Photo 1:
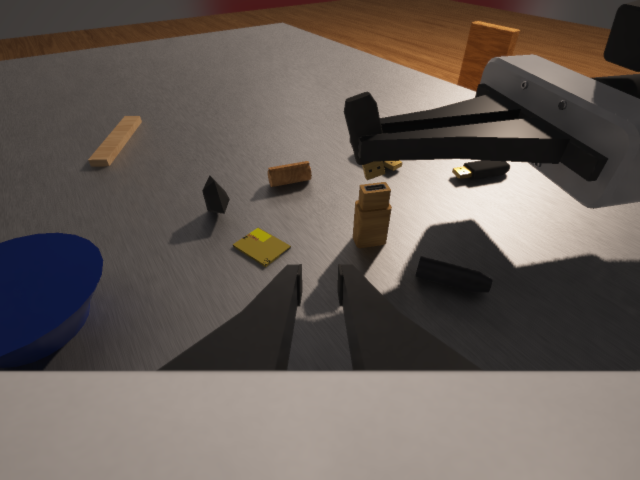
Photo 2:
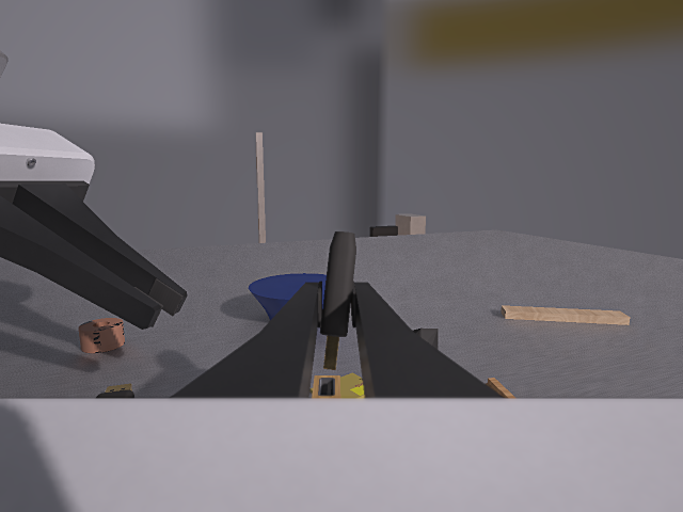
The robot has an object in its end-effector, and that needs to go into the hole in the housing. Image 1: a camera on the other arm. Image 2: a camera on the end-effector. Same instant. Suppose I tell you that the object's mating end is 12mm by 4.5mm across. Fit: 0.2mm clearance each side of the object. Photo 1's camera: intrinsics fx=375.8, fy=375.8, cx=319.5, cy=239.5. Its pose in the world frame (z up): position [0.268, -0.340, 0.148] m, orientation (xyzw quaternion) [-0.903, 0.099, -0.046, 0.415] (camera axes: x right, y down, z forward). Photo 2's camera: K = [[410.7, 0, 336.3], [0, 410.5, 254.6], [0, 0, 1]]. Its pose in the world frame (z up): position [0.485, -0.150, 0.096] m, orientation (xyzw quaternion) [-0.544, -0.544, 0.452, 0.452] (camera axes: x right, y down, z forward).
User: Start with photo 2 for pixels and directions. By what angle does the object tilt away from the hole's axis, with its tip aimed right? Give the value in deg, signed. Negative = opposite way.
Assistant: -7
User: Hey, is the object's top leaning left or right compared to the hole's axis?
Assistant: Right
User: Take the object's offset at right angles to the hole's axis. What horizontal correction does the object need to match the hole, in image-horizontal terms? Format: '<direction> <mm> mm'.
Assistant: left 1 mm
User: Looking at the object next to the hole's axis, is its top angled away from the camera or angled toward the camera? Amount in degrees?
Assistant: 15° away
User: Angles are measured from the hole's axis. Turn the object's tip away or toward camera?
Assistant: away
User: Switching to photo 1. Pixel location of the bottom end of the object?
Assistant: (375, 175)
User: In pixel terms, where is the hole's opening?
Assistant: (375, 187)
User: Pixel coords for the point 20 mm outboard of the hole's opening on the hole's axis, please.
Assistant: (378, 158)
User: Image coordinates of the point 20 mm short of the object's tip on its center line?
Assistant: (368, 146)
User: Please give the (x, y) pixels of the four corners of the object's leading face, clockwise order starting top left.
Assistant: (364, 177), (383, 171), (385, 174), (367, 180)
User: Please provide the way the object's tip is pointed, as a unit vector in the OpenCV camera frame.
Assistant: [0.28, 0.76, 0.58]
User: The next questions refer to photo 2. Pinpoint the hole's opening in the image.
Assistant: (326, 386)
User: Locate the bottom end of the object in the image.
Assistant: (329, 366)
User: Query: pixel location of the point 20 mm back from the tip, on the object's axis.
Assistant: (335, 311)
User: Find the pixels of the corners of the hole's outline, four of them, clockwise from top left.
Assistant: (320, 378), (333, 378), (333, 395), (319, 395)
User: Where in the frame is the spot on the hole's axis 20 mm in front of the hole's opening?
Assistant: (326, 335)
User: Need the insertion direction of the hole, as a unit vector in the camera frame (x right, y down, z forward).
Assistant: [0.00, 0.98, 0.18]
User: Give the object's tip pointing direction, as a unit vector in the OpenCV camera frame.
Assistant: [-0.11, 0.99, -0.08]
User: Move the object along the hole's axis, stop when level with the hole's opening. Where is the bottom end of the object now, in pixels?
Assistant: (329, 385)
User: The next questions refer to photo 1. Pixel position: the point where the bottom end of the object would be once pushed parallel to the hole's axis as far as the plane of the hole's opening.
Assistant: (374, 186)
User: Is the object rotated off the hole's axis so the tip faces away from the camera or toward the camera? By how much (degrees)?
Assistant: 0°
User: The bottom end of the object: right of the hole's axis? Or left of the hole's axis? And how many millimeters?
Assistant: 1 mm left
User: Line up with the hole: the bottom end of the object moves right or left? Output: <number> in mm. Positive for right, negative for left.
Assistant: 1
